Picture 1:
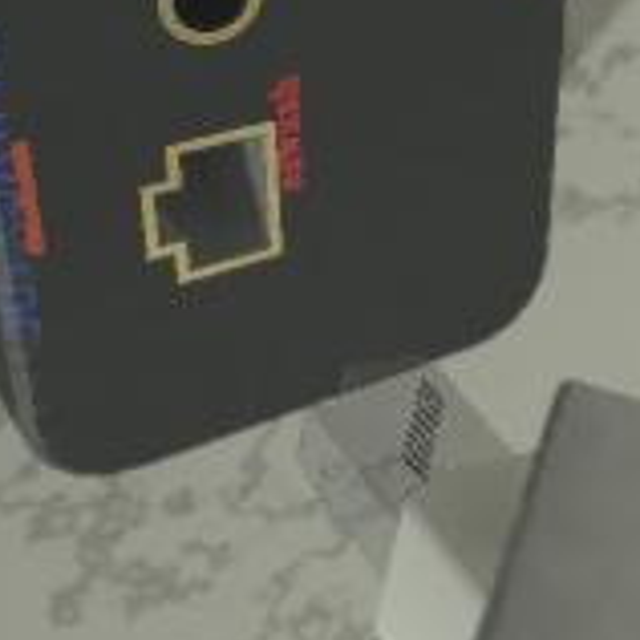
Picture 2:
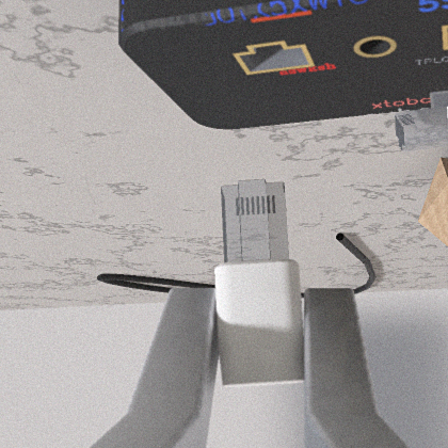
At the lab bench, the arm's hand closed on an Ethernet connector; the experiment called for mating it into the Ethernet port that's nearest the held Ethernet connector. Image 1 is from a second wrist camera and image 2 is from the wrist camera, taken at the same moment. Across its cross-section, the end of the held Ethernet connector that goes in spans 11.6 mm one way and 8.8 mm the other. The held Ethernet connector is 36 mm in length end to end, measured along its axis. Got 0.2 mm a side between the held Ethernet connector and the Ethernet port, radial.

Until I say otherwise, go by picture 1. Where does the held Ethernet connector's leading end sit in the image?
[369, 420]
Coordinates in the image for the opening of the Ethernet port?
[226, 202]
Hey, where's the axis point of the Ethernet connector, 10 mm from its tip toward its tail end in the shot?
[432, 499]
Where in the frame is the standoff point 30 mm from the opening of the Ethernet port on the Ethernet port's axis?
[398, 417]
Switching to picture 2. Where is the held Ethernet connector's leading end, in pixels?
[253, 188]
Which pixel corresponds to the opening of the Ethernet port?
[274, 59]
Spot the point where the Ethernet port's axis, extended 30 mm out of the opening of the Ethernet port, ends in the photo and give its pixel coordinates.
[276, 212]
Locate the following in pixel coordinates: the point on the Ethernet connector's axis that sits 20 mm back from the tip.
[259, 294]
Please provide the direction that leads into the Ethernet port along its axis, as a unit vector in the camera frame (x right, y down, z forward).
[-0.02, -0.99, 0.17]
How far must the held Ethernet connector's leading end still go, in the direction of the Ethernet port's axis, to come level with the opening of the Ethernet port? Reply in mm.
25.1 mm
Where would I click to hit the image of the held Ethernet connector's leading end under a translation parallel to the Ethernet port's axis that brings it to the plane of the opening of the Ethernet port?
[252, 63]
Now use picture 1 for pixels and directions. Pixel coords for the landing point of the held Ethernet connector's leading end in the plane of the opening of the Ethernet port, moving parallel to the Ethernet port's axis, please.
[231, 244]
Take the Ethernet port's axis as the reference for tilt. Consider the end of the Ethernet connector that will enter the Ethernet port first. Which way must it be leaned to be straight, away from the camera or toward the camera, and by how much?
Toward the camera, 3°
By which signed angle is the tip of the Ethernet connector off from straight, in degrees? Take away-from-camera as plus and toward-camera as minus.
+3°
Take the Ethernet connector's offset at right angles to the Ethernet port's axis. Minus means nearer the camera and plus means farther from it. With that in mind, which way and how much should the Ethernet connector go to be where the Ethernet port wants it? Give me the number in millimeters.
-4.1 mm
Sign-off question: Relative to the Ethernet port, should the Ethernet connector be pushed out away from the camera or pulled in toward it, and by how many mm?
In toward the camera, 4.1 mm
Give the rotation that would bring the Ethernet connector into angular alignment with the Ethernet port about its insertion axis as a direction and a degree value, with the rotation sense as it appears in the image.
anticlockwise 13 deg
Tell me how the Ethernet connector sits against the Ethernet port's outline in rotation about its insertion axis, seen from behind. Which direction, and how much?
Clockwise, 13 degrees
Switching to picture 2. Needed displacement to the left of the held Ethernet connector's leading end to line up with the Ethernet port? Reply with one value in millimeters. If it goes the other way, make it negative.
-4.2
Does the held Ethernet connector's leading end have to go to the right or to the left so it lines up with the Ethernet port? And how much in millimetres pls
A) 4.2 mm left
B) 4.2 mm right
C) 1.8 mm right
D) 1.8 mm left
B
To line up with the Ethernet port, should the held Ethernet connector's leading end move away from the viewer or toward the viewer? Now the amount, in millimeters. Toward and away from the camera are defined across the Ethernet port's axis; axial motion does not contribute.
toward, 1.4 mm
